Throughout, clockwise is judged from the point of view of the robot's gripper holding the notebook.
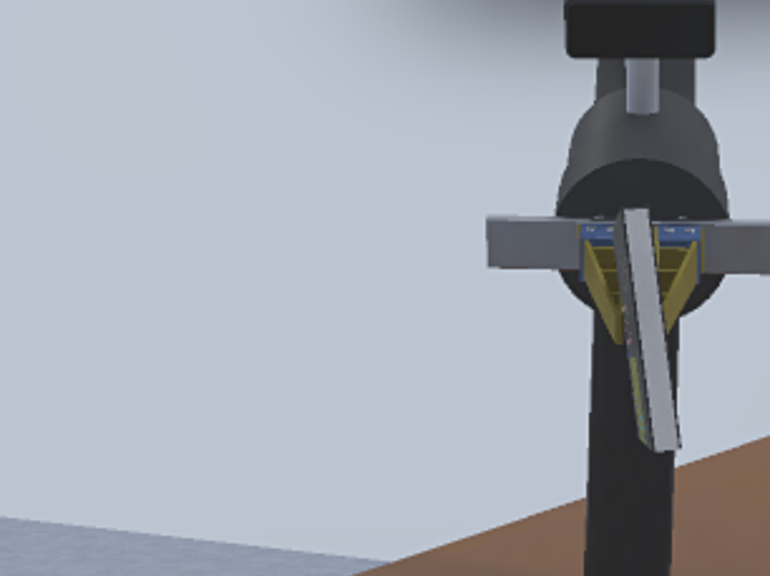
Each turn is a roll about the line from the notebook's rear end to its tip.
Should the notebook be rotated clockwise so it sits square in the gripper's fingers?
No
